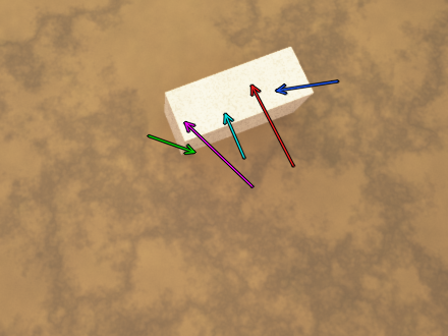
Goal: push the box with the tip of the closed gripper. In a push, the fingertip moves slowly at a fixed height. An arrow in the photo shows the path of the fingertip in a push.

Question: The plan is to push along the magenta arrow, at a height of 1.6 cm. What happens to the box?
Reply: It slides, and turns clockwise by about 35° (seen from above).
